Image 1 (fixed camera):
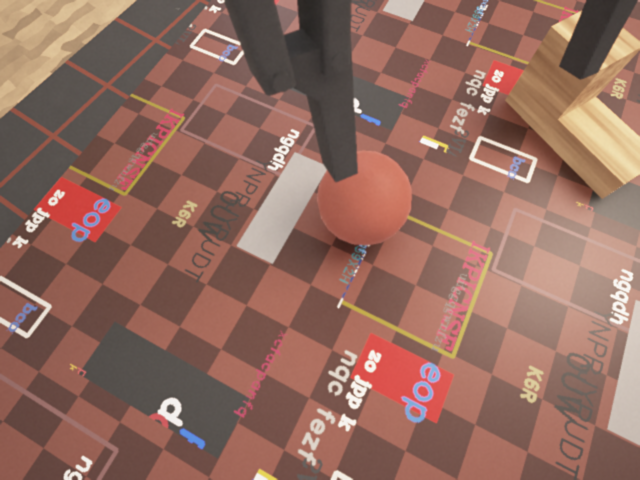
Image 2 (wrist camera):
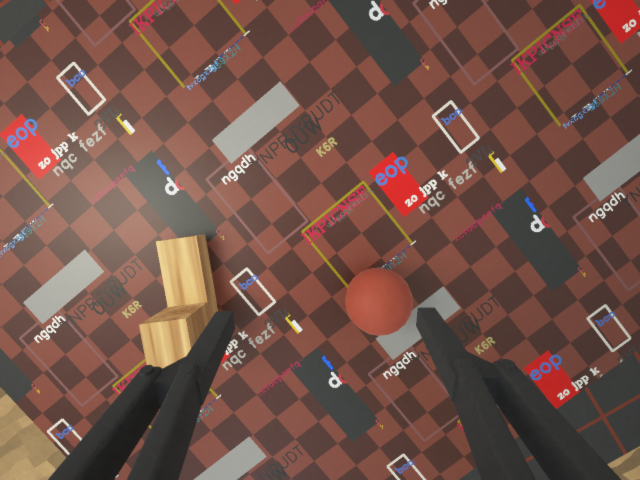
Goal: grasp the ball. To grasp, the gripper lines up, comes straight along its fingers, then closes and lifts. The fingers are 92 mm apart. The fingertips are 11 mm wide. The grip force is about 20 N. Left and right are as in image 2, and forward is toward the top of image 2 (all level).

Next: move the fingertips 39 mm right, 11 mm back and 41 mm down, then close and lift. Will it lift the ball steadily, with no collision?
Yes.
